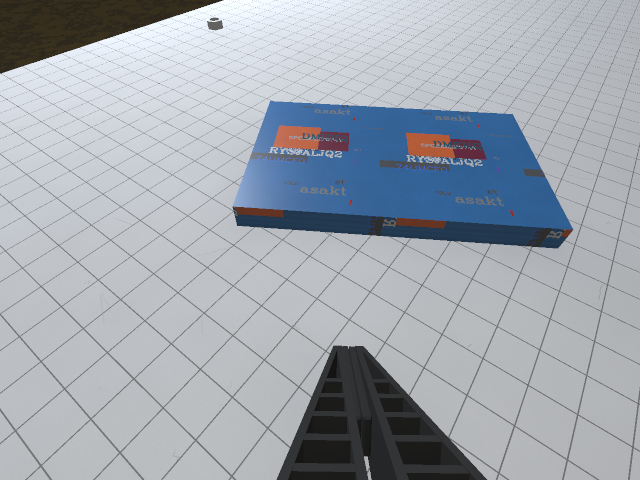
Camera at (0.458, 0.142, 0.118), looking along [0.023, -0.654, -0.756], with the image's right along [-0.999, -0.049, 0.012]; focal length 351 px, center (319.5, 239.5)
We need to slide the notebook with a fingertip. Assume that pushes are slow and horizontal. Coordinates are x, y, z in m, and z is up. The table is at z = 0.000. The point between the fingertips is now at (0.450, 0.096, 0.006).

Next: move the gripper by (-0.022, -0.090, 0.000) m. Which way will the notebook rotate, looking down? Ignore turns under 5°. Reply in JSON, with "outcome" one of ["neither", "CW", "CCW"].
{"outcome": "neither"}

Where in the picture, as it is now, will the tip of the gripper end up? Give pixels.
(391, 183)

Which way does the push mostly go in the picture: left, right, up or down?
up

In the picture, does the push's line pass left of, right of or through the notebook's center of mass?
Through it

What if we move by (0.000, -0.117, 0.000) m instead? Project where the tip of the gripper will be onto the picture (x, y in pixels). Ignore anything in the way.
(347, 149)
